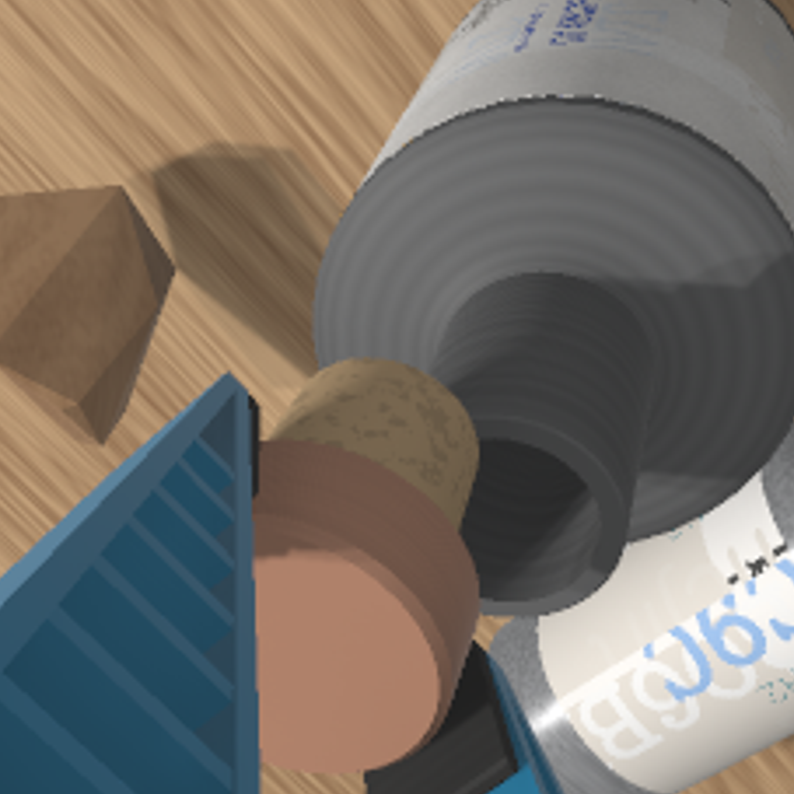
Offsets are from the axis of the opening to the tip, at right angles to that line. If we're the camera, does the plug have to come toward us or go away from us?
away from us
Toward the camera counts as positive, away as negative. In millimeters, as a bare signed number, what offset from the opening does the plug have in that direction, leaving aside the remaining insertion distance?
10
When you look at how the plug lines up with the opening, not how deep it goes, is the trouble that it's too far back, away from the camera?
No
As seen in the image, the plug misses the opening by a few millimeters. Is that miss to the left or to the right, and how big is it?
To the left, 16 mm
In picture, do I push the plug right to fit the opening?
Yes
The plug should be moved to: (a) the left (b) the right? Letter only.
b
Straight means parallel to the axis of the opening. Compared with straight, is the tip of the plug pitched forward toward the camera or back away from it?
The tip is pitched forward toward the camera.
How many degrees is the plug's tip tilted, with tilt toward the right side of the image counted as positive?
2°
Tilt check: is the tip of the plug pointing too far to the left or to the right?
right
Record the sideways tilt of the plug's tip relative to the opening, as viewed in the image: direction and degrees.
Right, 2°
